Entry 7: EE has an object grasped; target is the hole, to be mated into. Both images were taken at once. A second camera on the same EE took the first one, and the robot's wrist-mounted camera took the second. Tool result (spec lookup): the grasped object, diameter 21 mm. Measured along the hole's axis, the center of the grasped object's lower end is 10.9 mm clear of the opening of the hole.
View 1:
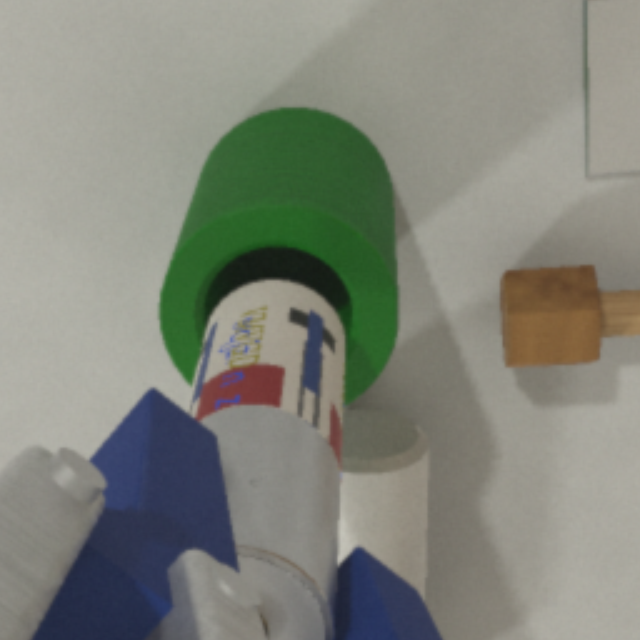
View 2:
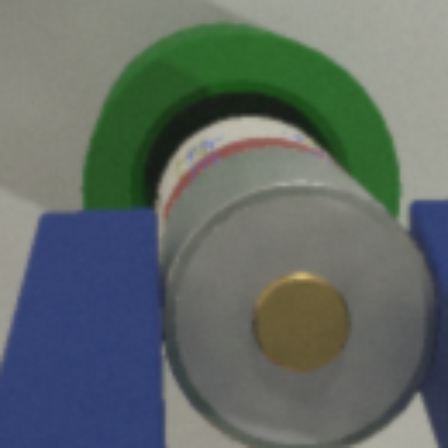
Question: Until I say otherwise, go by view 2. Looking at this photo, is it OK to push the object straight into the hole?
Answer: Yes. It's lined up and straight, so guide it straight in.
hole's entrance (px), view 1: [277, 319]
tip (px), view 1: [274, 343]
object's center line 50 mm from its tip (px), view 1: [249, 525]
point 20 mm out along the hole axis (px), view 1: [268, 376]
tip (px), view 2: [249, 209]
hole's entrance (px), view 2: [241, 190]
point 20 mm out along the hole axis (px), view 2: [250, 211]
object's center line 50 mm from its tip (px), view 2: [281, 279]
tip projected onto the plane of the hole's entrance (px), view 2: [244, 198]
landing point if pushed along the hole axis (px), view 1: [279, 313]

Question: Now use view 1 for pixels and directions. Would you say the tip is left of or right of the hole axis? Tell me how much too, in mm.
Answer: right, 0.2 mm
